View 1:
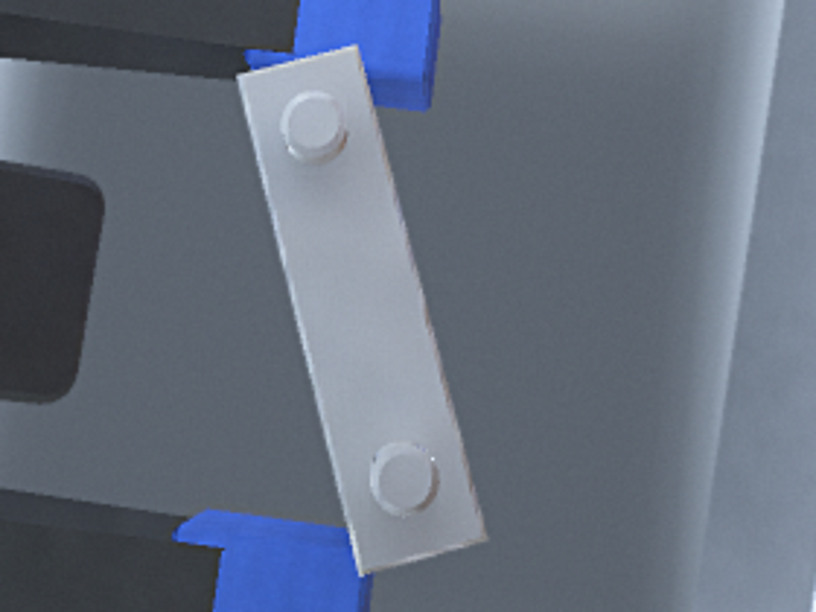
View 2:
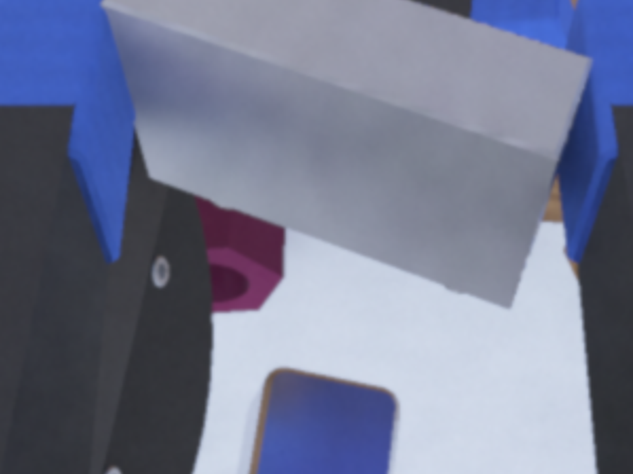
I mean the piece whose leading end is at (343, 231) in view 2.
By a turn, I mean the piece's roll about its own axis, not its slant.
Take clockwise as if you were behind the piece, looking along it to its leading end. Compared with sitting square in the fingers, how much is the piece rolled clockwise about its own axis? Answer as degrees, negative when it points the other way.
22
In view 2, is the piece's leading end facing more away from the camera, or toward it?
away
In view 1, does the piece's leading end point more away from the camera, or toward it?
toward
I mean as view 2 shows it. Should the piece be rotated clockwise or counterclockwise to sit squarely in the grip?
counterclockwise
